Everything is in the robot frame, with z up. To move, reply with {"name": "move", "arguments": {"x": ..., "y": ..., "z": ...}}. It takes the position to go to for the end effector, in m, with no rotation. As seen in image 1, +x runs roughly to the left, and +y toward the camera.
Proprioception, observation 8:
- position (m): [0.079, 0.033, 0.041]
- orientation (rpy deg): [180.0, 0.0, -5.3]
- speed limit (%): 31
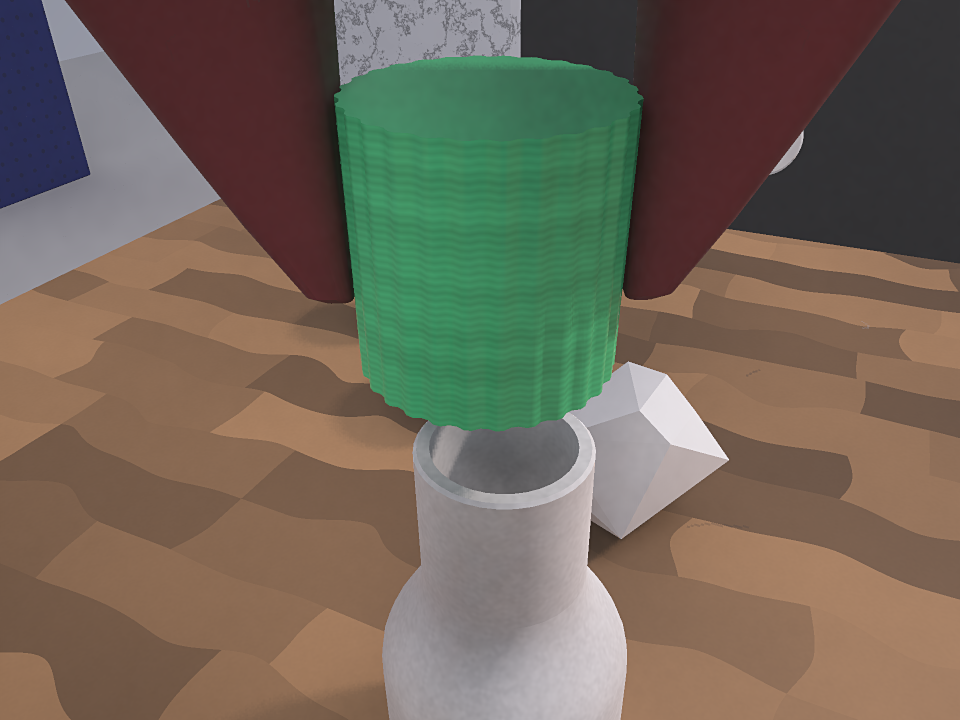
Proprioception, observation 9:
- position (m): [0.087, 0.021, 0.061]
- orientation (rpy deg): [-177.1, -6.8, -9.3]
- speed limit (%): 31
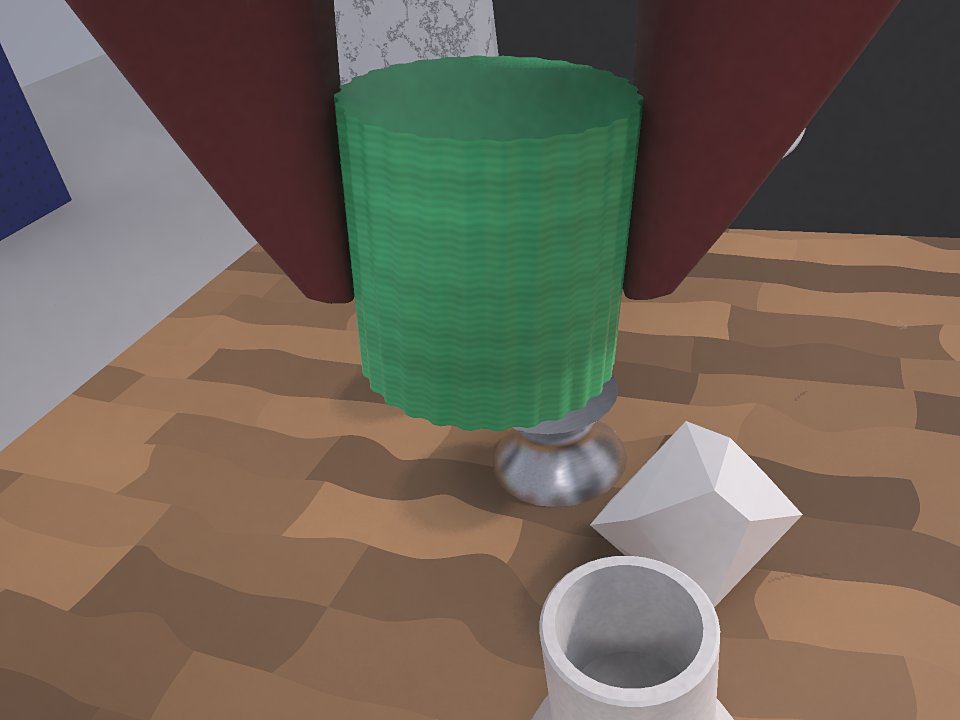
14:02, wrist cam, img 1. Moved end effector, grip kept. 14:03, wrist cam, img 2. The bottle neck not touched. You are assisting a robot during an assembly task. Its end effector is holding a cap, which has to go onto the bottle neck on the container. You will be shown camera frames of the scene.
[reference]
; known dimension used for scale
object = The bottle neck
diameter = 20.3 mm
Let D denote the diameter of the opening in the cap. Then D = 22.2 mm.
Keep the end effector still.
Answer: {"name": "move", "arguments": {"x": 0.087, "y": 0.021, "z": 0.061}}

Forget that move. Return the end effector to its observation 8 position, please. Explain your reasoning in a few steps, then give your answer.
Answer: Now at [0.087, 0.021, 0.061]
Move by [-0.008, 0.012, -0.020]
x: 0.087 - 0.008 = 0.079
y: 0.021 + 0.012 = 0.033
z: 0.061 - 0.020 = 0.041
Answer: {"name": "move", "arguments": {"x": 0.079, "y": 0.033, "z": 0.041}}

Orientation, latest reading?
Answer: [-177.1, -6.8, -9.3]
